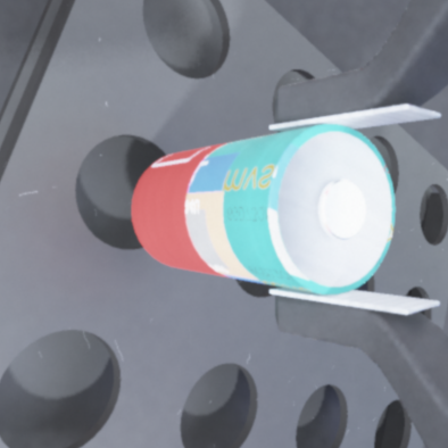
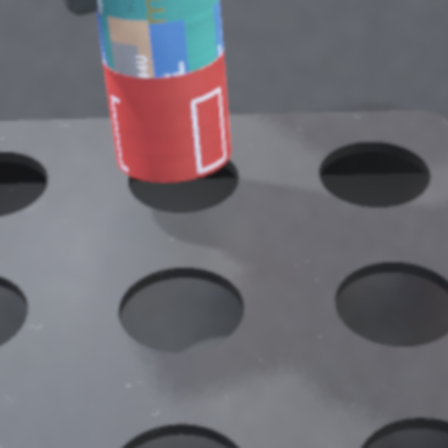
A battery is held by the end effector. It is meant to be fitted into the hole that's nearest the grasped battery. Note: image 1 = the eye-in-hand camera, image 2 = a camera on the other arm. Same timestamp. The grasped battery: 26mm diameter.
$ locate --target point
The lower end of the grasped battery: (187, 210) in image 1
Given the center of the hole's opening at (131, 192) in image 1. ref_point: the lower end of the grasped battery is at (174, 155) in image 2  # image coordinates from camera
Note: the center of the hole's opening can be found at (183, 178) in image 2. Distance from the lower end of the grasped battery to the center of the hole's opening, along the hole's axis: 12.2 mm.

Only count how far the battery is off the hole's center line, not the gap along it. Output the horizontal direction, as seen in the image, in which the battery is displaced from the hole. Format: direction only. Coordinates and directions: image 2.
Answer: left

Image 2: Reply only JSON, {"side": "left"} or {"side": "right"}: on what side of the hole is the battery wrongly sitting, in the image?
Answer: {"side": "left"}

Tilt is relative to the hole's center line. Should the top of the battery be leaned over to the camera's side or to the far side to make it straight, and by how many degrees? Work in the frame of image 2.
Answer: To the camera's side, 8 degrees.

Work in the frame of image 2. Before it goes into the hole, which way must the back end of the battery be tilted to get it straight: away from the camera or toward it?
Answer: The back end must be tilted 8° toward the camera.

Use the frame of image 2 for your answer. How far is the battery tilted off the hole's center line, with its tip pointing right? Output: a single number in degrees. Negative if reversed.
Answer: 2

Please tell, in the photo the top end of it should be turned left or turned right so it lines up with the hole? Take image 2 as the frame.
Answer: right

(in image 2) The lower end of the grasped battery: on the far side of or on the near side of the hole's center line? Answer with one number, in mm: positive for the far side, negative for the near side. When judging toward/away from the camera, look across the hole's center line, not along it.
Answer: -7.7

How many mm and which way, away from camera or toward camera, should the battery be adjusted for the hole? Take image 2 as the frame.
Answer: 7.7 mm away from the camera.
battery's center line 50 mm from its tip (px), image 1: (339, 209)
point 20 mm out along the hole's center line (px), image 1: (182, 190)
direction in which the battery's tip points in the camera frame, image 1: [-0.62, -0.01, 0.78]
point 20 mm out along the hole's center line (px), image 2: (179, 107)
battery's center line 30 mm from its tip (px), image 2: (160, 30)
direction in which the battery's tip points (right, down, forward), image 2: [0.07, 0.82, 0.56]
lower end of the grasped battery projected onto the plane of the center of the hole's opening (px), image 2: (176, 198)
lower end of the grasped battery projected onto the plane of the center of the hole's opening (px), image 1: (157, 210)
